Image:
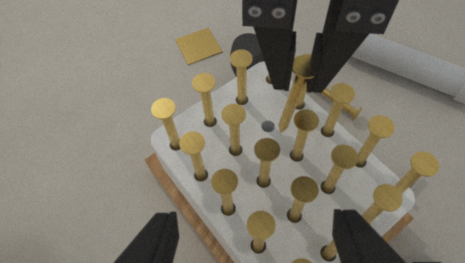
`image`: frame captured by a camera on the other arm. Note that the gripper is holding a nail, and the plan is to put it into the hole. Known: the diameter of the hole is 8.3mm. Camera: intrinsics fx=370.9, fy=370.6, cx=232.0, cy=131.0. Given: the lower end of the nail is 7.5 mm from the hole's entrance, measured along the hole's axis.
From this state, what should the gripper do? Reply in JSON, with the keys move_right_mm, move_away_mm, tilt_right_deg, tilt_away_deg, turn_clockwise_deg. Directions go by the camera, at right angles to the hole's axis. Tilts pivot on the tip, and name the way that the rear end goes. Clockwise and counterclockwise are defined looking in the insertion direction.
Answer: {"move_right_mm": -7.9, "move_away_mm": 7.4, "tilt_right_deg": -5, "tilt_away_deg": 0, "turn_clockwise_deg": 0}
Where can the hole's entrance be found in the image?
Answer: (268, 126)
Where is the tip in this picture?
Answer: (280, 132)
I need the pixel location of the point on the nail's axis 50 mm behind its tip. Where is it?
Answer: (299, 81)
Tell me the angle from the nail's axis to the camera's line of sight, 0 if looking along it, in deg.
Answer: 30°
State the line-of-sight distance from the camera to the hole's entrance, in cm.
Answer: 22.7 cm
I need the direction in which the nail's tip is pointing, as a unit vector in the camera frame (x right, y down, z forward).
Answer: [-0.06, 0.48, 0.88]
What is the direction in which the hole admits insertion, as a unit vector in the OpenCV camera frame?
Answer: [0.03, 0.49, 0.87]
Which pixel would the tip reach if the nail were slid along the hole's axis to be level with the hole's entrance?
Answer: (279, 138)
